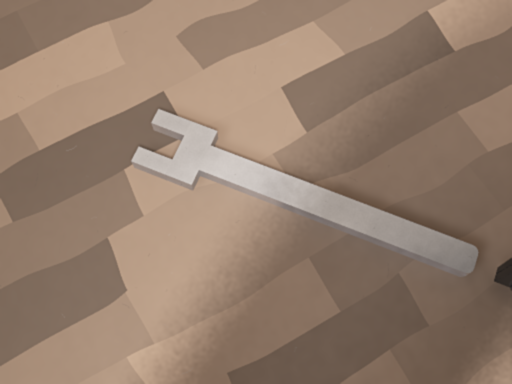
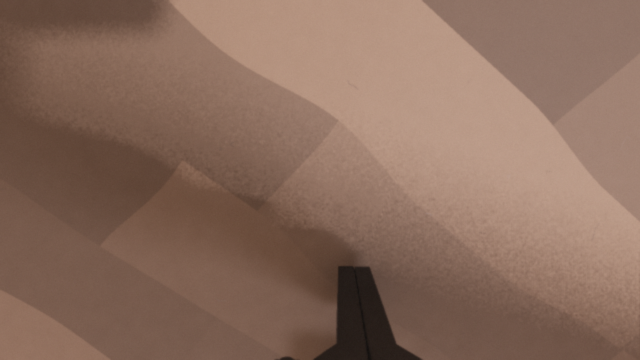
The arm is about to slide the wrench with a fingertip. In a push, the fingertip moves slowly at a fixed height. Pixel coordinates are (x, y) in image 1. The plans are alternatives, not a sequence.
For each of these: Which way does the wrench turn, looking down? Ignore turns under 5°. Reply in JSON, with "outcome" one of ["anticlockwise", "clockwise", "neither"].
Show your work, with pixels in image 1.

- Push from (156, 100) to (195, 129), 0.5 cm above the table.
Center of mass: (288, 192)
Looking along the push, its line passes 0.4 cm right of the center of mass.
That leaves almost no lever to turn it.
Answer: {"outcome": "neither"}

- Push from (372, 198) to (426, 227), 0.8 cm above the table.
Center of mass: (288, 192)
Looking along the push, its line passes 2.9 cm left of the center of mass.
The fingertip meets that side 82° from head-on, so it slides along it, and the force ends up near the center of mass.
Answer: {"outcome": "neither"}

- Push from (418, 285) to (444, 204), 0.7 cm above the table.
Center of mass: (288, 192)
Looking along the push, its line passes 11.8 cm right of the center of mass.
Pushing on the right turns it counterclockwise.
Answer: {"outcome": "anticlockwise"}

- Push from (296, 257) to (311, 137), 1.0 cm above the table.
Center of mass: (288, 192)
Looking along the push, its line passes 1.3 cm right of the center of mass.
Pushing on the right turns it counterclockwise.
Answer: {"outcome": "anticlockwise"}

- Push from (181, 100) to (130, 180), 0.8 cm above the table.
Center of mass: (288, 192)
Looking along the push, its line passes 11.6 cm right of the center of mass.
Pushing on the right turns it counterclockwise.
Answer: {"outcome": "anticlockwise"}

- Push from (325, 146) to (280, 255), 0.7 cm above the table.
Center of mass: (288, 192)
Looking along the push, its line passes 1.3 cm left of the center of mass.
Pushing on the left turns it clockwise.
Answer: {"outcome": "clockwise"}

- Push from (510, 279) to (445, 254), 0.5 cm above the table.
Center of mass: (288, 192)
Looking along the push, its line passes 0.1 cm left of the center of mass.
That leaves almost no lever to turn it.
Answer: {"outcome": "neither"}

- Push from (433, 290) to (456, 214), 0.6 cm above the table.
Center of mass: (288, 192)
Looking along the push, its line passes 12.9 cm right of the center of mass.
Pushing on the right turns it counterclockwise.
Answer: {"outcome": "anticlockwise"}
